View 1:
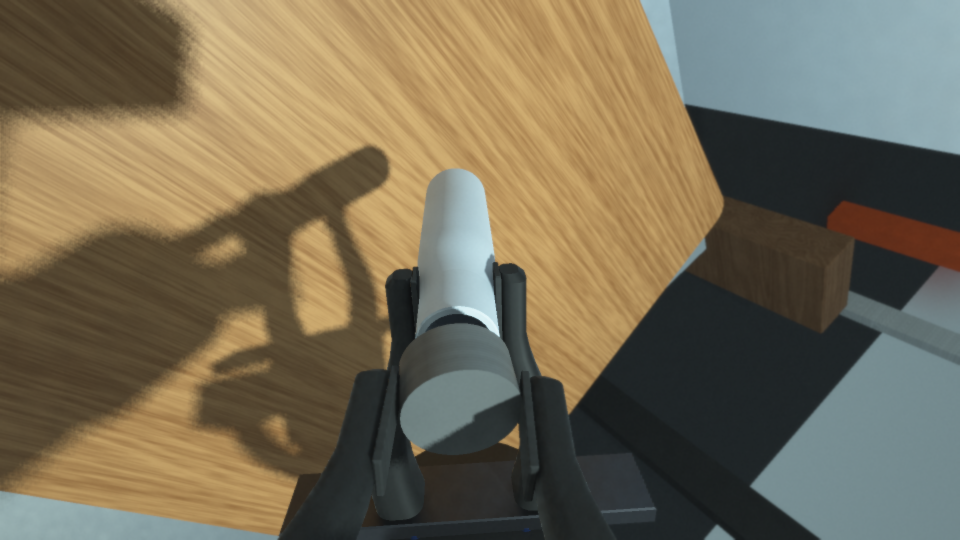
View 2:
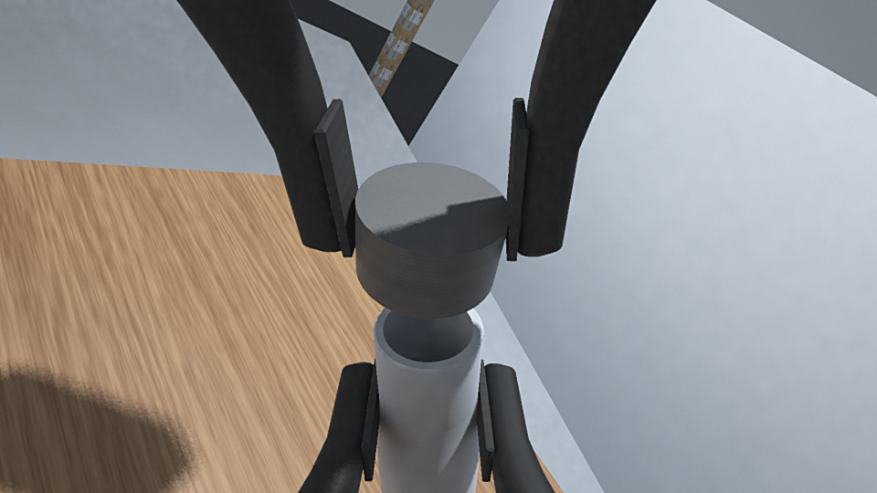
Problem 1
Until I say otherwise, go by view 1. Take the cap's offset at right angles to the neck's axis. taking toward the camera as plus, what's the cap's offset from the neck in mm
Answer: +2.6 mm
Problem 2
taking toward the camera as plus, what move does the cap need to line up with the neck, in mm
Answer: -2.6 mm
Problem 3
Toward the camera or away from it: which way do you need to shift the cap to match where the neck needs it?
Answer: Away
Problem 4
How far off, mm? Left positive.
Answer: 0.6 mm
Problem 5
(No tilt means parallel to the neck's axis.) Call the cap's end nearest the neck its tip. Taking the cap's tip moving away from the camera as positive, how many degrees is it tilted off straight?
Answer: -5°
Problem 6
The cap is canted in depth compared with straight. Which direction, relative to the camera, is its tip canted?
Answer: Toward the camera
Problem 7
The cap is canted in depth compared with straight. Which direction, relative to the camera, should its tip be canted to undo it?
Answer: Away from the camera
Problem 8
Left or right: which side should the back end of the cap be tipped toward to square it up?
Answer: Left
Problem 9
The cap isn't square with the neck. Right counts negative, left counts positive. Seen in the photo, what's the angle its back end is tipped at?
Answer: -6°
